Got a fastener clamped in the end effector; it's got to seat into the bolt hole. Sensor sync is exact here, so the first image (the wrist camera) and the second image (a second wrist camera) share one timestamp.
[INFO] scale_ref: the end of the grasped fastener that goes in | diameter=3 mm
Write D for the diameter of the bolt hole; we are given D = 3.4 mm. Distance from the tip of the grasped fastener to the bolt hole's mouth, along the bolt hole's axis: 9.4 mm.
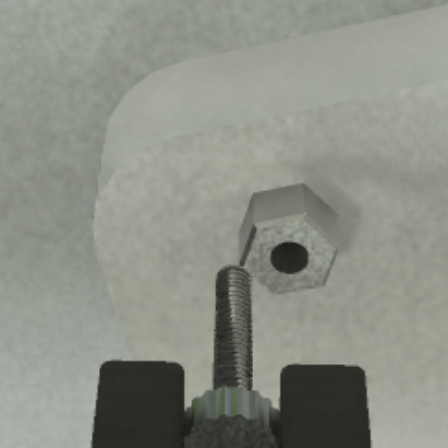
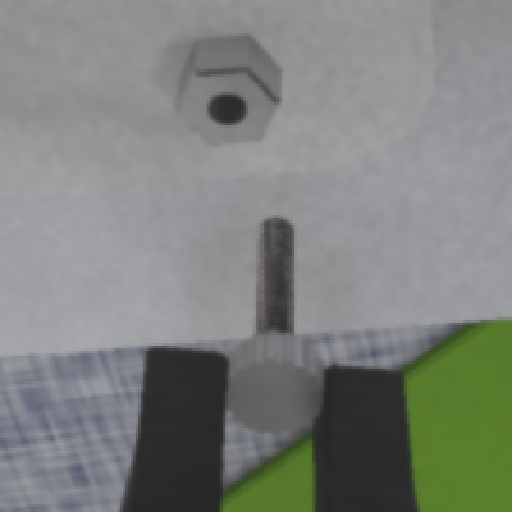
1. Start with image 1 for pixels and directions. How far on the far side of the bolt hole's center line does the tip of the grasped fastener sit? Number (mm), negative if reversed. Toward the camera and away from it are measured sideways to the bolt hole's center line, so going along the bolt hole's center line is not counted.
-4.8
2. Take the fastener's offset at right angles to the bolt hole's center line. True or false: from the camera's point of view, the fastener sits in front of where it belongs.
True
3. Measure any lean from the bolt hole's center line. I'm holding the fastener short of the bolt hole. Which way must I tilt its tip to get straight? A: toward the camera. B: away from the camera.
B
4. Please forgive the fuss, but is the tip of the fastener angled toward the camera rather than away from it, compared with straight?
Yes
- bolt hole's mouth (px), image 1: [289, 257]
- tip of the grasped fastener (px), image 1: [233, 278]
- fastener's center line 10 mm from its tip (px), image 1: [232, 362]
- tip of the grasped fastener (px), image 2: [276, 230]
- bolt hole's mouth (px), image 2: [227, 109]
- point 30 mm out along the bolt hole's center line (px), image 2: [208, 367]
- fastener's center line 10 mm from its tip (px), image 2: [275, 311]
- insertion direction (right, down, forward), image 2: [0.04, -0.54, 0.84]
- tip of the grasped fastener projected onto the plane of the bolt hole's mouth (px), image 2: [278, 158]
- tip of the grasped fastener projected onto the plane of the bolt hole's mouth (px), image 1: [234, 212]
